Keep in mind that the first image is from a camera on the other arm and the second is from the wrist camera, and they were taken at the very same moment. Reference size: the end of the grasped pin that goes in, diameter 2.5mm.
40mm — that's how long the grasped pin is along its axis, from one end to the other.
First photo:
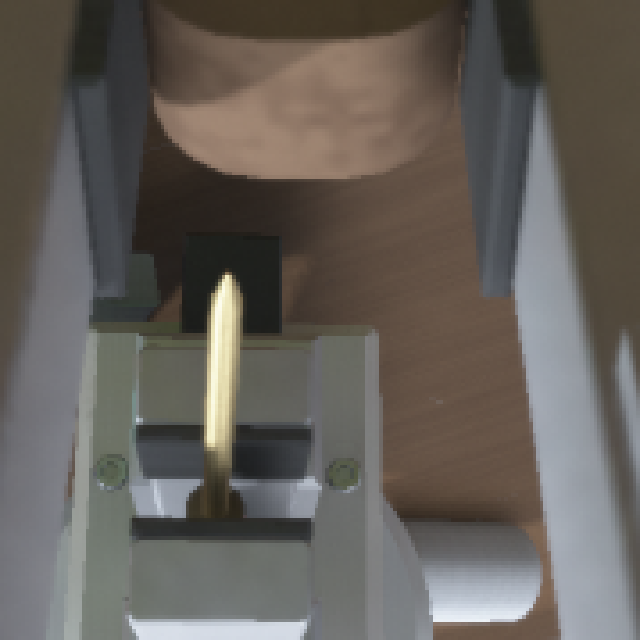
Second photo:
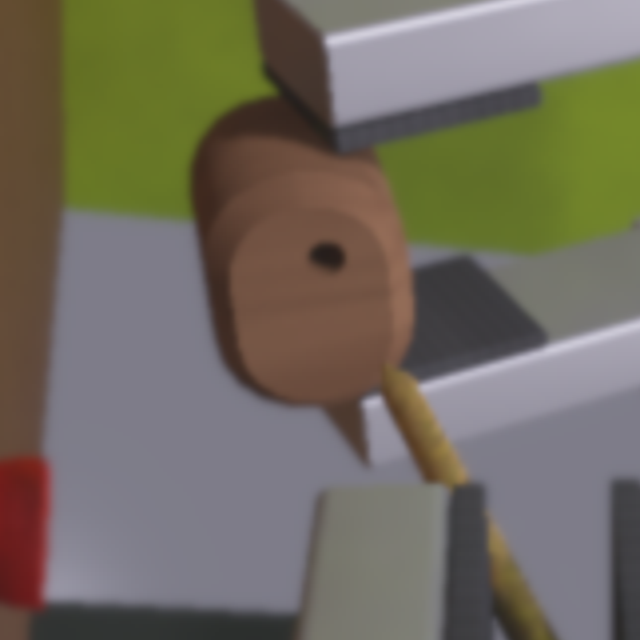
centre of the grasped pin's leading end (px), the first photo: (228, 272)
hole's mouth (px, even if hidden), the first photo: (245, 111)
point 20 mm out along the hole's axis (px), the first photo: (253, 262)
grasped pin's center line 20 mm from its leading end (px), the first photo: (220, 407)
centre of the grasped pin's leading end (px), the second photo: (385, 365)
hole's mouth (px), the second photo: (326, 259)
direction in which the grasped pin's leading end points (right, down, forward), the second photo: [-0.31, -0.57, 0.76]
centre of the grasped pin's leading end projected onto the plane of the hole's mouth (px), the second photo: (345, 233)
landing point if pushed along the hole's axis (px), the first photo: (217, 131)
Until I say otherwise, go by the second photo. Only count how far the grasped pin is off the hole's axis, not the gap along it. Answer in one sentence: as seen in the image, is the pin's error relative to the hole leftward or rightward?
Its error is rightward.
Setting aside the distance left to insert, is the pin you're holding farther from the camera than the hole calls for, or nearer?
Nearer
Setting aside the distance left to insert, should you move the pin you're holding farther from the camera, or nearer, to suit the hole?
Farther
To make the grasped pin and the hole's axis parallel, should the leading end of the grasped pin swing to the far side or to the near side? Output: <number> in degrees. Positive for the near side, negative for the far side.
3
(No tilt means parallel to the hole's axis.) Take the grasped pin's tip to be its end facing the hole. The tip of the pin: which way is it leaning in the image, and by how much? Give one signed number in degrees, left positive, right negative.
6°
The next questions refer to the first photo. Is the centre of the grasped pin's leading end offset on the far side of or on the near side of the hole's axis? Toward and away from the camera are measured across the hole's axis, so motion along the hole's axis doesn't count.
near side
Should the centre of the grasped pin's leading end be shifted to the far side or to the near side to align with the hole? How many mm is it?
far side, 1 mm
